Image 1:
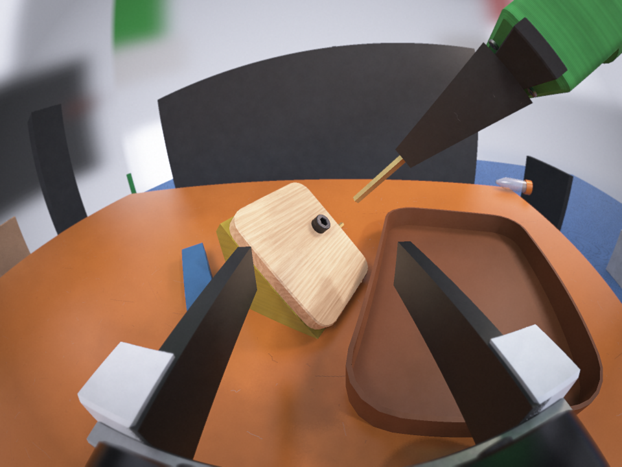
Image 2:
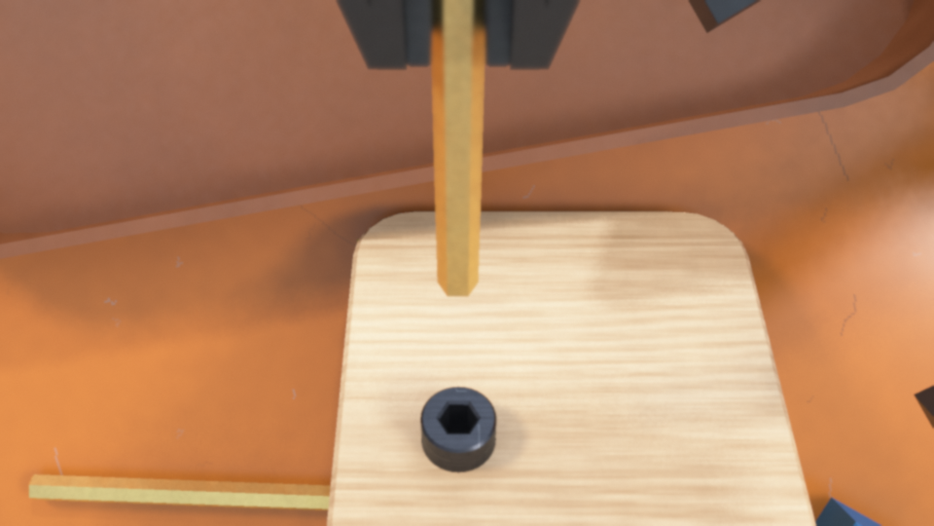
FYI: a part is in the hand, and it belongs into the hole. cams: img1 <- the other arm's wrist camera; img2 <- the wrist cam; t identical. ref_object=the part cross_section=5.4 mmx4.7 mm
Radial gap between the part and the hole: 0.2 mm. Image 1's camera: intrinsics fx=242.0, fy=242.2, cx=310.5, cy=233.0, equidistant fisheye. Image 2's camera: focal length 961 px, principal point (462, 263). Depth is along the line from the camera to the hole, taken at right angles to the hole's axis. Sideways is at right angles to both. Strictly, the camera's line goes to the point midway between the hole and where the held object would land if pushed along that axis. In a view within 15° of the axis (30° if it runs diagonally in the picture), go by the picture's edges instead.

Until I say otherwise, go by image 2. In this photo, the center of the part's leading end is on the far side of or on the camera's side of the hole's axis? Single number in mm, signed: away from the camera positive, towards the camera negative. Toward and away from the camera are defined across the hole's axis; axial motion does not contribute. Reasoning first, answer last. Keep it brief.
Image 2: tip at (457, 283), hole at (458, 417)
Image 1: tip at (356, 199), hole at (324, 221)
Let g be the gap along the axis, d the offset away from image 2's camera, and s the offset to the right in image 2
s ≈ 0.0 mm
In image 2 it looks 17.2 mm out along the axis: 0.52 g + 0.86 d = 17.2
In image 1 it looks 23.0 mm out along the axis: 0.78 g + 0.01 d - 0.62 s = 23.0
Solving: g = 29.5 mm, d = 2.2 mm
Final answer: 2.2
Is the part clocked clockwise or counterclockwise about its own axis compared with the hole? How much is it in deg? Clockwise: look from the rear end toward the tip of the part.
0°
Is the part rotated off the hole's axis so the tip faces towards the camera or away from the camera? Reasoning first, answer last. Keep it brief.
If it were straight, the part would be seen about 39° from end-on
It's seen about 37° from end-on
Its rear end leans 39 - 37 = 2° towards the camera, so its tip points away from the camera
Final answer: away
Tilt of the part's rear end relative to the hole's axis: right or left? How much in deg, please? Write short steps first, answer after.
Tip at (457, 283)
30 mm back along its center line: (458, 113)
If it were straight, that would be at (456, 106)
The difference has a component of 1.1 px right
At about 9.39 px/mm, that's 1.1 / 9.39 = 0.1 mm
Its rear end leans asin(0.1 / 30) = 0° that way
Final answer: 0°
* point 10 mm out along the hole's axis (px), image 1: (333, 213)
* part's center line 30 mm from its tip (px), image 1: (391, 168)
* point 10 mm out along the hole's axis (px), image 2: (458, 381)
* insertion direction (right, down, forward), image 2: [0.00, 0.65, 0.76]
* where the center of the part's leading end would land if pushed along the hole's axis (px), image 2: (458, 404)
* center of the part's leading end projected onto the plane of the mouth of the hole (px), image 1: (326, 224)
